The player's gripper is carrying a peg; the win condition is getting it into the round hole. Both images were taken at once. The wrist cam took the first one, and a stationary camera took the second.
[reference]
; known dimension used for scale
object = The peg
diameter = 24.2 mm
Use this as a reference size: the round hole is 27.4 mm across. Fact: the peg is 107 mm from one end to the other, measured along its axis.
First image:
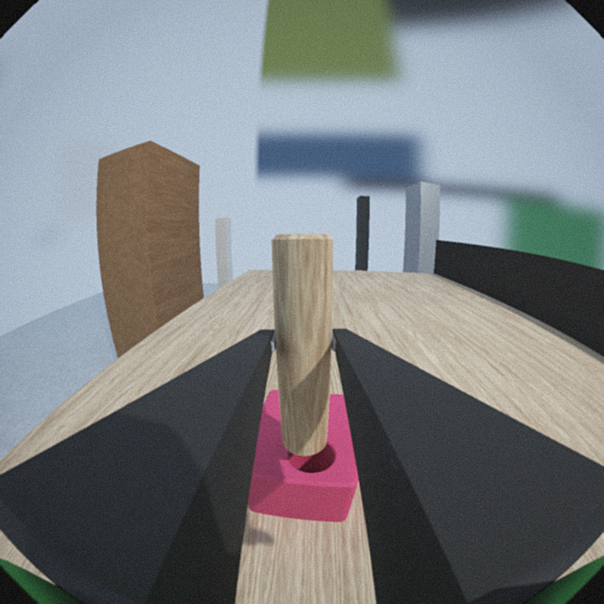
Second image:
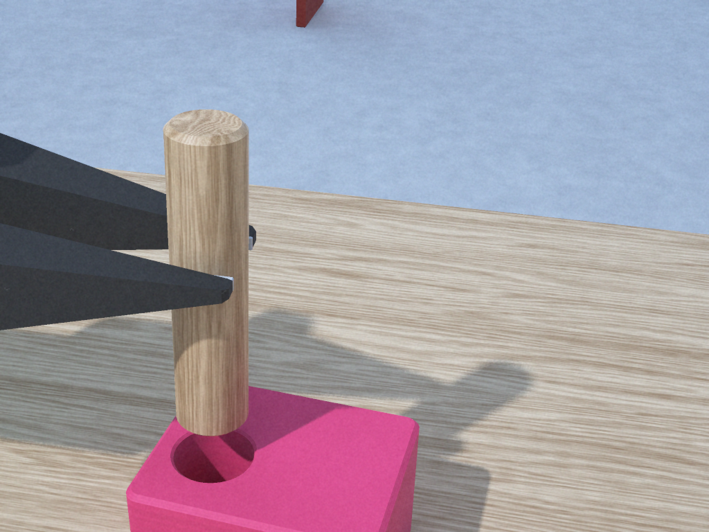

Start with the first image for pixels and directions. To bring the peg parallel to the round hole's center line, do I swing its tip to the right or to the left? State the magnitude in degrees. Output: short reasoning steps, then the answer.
Tip at (304, 441)
50 mm back along its center line: (303, 365)
If it were straight, that would be at (305, 366)
The difference has a component of 1.6 px to the left
At about 2.25 px/mm, that's 1.6 / 2.25 = 0.7 mm
Its upper end leans asin(0.7 / 50) = 1° that way, so its tip points to the right
Answer: 1 deg left

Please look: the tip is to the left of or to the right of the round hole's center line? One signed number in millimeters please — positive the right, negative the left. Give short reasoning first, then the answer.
Tip at (304, 441), round hole at (311, 454)
Gap along the axis ≈ 12.3 mm
Pushed straight in, it lands at (304, 455)
Its miss has a component of 7.0 px to the left
Scale that way ≈ 1.73 px/mm
Offset = 7.0 / 1.73 = 4.0 mm
Answer: -4.0

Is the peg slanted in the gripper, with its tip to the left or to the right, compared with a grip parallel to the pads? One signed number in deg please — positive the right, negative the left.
0

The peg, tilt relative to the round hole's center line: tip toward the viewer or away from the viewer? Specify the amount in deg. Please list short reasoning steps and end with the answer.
If it were straight, the peg would be seen about 42° from end-on
It's seen about 43° from end-on
Its upper end leans 43 - 42 = 1° away from the viewer, so its tip points toward the viewer
Answer: 1 deg toward

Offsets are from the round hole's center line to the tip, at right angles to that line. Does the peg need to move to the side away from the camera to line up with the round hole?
Yes

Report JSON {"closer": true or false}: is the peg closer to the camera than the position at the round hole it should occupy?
{"closer": true}
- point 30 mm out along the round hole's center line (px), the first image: (312, 418)
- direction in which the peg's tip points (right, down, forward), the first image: [0.01, 0.97, 0.25]
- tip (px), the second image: (212, 416)
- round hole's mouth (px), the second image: (214, 452)
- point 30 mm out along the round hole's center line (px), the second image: (210, 382)
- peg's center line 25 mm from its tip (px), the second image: (211, 356)
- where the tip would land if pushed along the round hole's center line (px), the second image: (214, 444)
